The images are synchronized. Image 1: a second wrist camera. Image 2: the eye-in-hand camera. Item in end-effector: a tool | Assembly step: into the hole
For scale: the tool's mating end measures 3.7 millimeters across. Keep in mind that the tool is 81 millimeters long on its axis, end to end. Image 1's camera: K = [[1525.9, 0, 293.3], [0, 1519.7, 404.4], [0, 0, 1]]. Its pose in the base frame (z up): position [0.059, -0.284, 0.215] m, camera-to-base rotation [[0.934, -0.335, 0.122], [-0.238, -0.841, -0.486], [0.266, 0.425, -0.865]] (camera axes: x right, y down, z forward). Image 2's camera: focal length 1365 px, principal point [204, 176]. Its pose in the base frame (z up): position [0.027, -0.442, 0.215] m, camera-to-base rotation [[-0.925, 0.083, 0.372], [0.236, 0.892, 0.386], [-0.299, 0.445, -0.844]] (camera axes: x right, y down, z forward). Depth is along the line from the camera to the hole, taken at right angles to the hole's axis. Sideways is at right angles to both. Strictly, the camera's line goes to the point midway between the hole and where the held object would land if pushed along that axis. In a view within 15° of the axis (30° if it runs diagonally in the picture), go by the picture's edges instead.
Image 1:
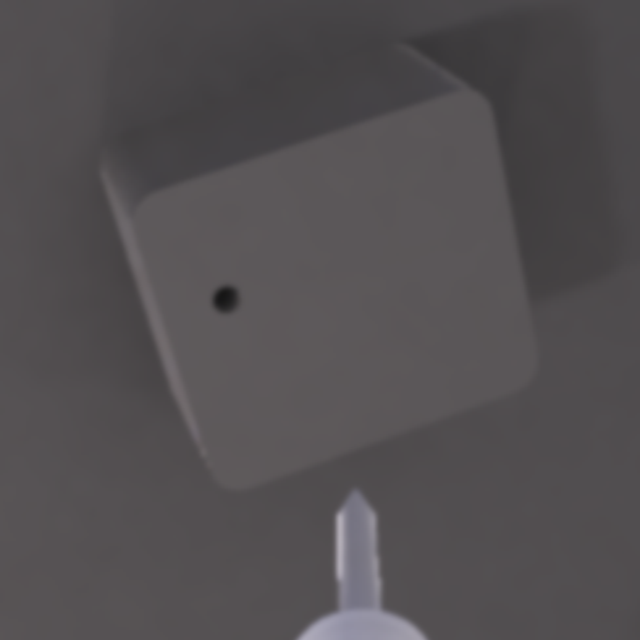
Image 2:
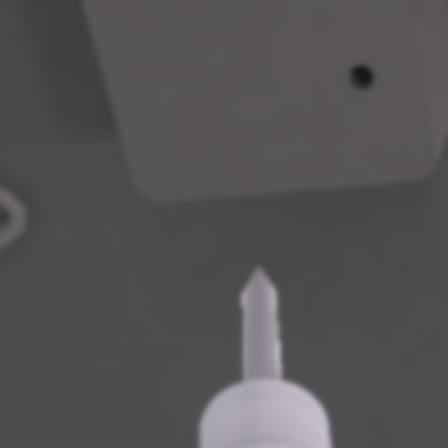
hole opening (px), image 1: [226, 299]
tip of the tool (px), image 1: [355, 491]
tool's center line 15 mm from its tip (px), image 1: [358, 571]
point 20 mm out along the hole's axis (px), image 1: [263, 358]
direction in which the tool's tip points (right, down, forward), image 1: [0.02, -0.45, 0.89]
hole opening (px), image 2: [361, 77]
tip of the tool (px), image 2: [258, 269]
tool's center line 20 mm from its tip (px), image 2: [262, 370]
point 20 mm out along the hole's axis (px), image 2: [331, 133]
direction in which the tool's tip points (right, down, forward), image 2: [0.02, -0.45, 0.89]
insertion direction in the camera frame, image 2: [0.30, -0.44, 0.84]
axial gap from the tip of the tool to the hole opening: 56.1 mm
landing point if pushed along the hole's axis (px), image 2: [357, 81]
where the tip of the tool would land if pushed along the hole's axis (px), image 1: [230, 294]

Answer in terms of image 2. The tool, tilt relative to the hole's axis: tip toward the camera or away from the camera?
away

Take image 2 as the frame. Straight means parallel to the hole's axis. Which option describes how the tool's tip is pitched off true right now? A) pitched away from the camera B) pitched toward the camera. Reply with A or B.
A

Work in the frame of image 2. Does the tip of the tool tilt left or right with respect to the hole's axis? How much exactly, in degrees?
15° left

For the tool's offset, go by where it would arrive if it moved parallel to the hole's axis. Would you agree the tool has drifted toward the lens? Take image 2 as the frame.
No

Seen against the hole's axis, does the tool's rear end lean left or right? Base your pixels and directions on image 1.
left

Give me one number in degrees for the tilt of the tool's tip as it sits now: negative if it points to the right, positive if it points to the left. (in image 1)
-16°
